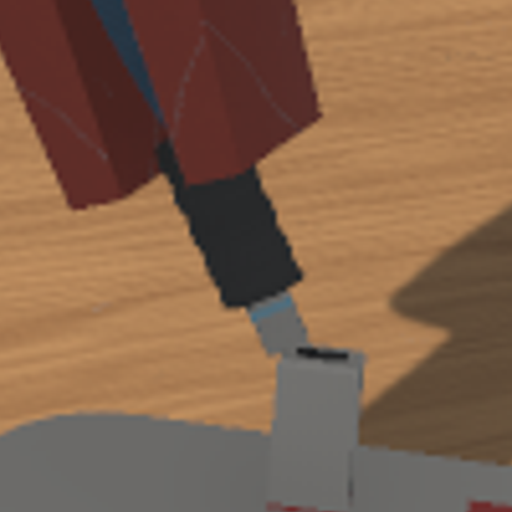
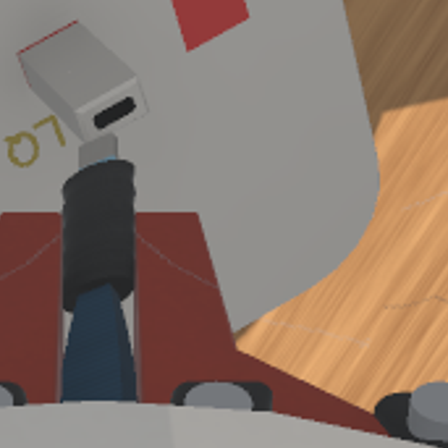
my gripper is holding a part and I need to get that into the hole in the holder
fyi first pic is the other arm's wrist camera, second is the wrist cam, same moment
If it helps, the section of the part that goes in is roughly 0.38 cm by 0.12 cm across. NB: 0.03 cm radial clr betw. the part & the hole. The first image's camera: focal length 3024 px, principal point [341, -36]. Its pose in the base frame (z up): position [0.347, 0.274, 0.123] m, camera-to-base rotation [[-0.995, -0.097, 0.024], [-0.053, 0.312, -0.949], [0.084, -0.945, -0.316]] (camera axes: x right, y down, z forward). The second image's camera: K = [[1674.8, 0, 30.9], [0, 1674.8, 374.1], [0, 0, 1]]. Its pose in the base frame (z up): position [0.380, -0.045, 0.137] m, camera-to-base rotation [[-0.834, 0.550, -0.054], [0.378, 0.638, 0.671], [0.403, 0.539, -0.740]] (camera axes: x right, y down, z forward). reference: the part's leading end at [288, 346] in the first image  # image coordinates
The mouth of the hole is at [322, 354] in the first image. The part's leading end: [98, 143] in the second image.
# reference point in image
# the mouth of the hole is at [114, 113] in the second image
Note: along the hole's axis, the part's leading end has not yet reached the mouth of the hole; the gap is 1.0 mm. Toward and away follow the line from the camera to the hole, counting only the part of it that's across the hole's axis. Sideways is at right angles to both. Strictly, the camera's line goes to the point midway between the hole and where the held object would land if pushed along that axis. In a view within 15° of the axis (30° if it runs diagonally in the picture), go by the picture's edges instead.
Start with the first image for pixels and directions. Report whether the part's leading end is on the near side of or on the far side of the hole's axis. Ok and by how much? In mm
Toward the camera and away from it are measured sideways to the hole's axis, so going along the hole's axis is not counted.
1 mm to the near side
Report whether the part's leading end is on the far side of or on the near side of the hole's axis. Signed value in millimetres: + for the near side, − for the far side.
1
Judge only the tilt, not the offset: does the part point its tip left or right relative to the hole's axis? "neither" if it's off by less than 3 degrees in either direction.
right
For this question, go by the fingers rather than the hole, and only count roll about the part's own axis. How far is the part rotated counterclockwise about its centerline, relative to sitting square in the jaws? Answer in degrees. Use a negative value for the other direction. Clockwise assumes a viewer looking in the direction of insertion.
29
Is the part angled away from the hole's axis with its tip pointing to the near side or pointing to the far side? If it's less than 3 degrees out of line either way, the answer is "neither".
neither
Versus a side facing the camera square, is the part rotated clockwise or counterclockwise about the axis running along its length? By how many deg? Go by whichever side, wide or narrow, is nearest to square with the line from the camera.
Can't tell exactly from this view: somewhere between 33 degrees clockwise and 19 degrees counterclockwise. A closer look or another angle would help.
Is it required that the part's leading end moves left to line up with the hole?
no
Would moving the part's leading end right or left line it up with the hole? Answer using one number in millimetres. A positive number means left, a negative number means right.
-3
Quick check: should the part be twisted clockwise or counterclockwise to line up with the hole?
clockwise
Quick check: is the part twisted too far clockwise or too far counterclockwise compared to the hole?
counterclockwise
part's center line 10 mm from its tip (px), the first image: [241, 242]
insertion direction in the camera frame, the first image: [-0.08, 0.95, 0.32]
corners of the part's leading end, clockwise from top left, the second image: [76, 146], [113, 130], [119, 140], [83, 156]
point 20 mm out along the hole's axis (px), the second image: [220, 214]
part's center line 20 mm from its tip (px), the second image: [98, 293]
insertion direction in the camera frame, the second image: [-0.40, -0.54, 0.74]
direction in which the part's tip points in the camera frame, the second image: [0.03, -0.72, 0.69]
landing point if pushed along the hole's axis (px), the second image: [93, 138]
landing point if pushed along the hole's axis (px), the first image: [287, 357]
